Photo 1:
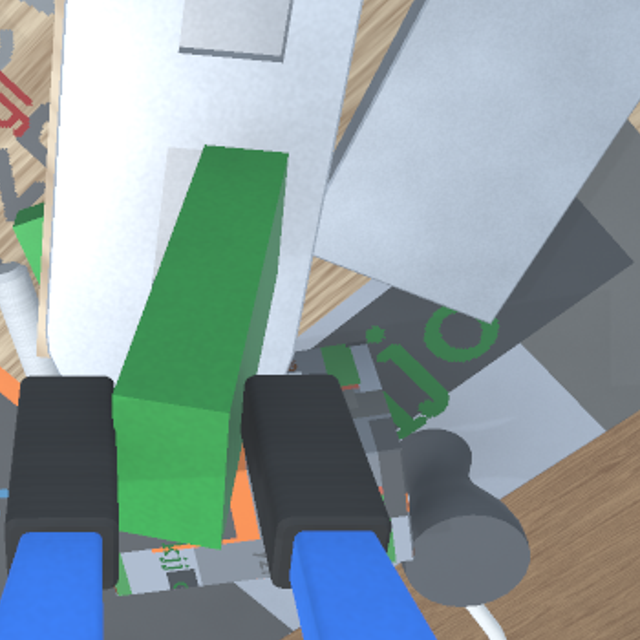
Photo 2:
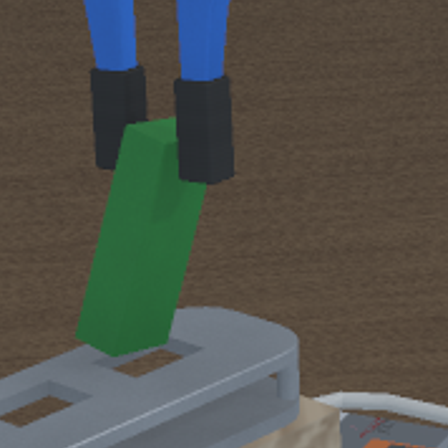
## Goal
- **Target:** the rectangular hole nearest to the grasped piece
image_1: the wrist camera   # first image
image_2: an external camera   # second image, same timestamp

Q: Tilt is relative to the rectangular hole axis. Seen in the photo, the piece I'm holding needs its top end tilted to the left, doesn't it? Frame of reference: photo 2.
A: Yes

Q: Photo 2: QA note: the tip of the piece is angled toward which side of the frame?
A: Left

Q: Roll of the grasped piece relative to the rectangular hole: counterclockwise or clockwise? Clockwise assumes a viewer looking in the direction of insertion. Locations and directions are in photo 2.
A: counterclockwise

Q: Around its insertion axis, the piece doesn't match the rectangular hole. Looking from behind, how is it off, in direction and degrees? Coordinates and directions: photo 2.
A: Counter-clockwise by 5°
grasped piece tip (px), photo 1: (242, 211)
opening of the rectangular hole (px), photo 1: (207, 225)
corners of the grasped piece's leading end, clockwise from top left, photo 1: (204, 144), (288, 152), (277, 274), (200, 264)
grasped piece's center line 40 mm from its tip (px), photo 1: (187, 409)
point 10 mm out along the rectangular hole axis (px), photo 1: (209, 255)
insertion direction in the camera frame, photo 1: [0.07, -0.46, 0.88]
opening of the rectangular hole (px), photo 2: (148, 355)
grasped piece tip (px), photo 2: (121, 340)
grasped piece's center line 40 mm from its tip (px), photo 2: (162, 171)
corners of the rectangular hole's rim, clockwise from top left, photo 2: (90, 362), (159, 333), (205, 348), (136, 378)
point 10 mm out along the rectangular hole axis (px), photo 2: (147, 313)
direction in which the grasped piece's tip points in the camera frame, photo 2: [-0.23, 0.92, 0.31]
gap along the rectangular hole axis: 4 mm
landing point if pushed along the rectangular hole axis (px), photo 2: (121, 356)
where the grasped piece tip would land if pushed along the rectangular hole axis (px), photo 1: (240, 201)
